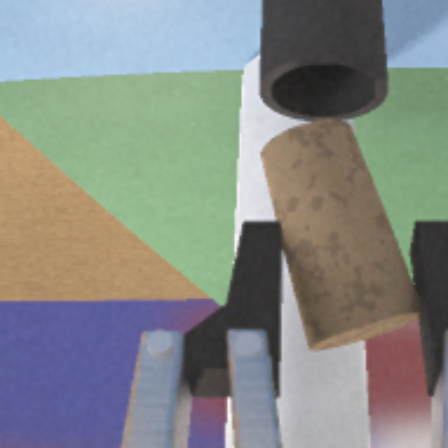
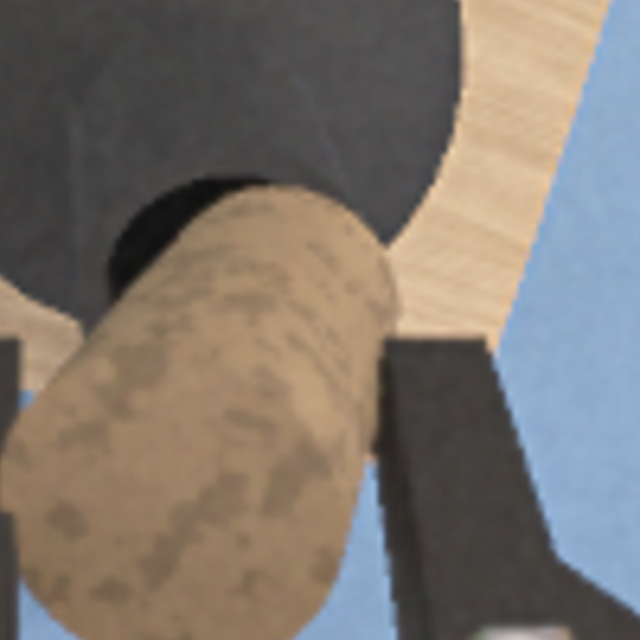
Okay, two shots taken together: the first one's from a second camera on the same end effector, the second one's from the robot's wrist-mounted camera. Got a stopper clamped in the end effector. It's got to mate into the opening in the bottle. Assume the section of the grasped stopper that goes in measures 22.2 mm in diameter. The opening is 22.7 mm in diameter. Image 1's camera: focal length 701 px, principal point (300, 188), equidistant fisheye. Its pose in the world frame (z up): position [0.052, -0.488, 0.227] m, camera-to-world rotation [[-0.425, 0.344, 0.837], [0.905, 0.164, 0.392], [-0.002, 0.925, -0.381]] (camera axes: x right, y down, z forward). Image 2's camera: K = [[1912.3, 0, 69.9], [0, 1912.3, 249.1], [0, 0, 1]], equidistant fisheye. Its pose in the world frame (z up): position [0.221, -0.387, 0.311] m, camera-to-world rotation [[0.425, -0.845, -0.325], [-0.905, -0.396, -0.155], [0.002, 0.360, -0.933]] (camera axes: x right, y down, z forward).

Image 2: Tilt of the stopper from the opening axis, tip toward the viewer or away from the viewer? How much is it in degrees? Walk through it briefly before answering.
Tip at (281, 301)
30 mm back along its center line: (206, 444)
If it were straight, that would be at (325, 464)
The difference has a component of 38.0 px toward the viewer
At about 12.47 px/mm, that's 38.0 / 12.47 = 3.0 mm
Its tail end leans asin(3.0 / 30) = 6° that way, so its tip points away from the viewer
Answer: away, 6 degrees
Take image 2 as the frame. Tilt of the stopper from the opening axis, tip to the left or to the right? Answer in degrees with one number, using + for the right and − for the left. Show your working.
Tip at (281, 301)
30 mm back along its center line: (206, 444)
If it were straight, that would be at (325, 464)
The difference has a component of 111.3 px to the left
At about 14.13 px/mm, that's 111.3 / 14.13 = 7.9 mm
Its tail end leans asin(7.9 / 30) = 15° that way, so its tip points to the right
Answer: 15
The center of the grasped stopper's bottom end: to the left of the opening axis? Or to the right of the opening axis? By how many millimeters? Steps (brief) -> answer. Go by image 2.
Tip at (281, 301), opening at (227, 293)
Gap along the axis ≈ 10.6 mm
Pushed straight in, it lands at (269, 256)
Its miss has a component of 49.1 px to the right
Scale that way ≈ 11.05 px/mm
Offset = 49.1 / 11.05 = 4.4 mm
Answer: right, 4.4 mm
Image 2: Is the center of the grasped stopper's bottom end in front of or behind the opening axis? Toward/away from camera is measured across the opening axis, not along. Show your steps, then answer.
Image 2: tip at (281, 301), opening at (227, 293)
Image 1: tip at (306, 143), opening at (323, 92)
Let g be the gap along the axis, d the offset away from image 2's camera, and s the offset to the right in image 2
s ≈ 4.4 mm
In image 2 it looks 1.6 mm out along the axis: 0.39 g + 0.92 d - 0.03 s = 1.6
In image 1 it looks 10.9 mm out along the axis: 0.86 g - 0.49 d + 0.11 s = 10.9
Solving: g = 10.6 mm, d = -2.6 mm
Answer: in front
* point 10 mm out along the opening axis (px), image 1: (324, 133)
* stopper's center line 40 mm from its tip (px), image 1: (364, 323)
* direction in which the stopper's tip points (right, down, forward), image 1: [-0.28, -0.90, 0.33]
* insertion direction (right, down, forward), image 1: [0.00, -0.92, 0.38]
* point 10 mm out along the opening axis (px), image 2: (236, 337)
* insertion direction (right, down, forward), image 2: [0.00, -0.36, 0.93]
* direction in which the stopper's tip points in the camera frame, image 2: [0.28, -0.31, 0.91]
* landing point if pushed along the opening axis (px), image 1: (306, 100)
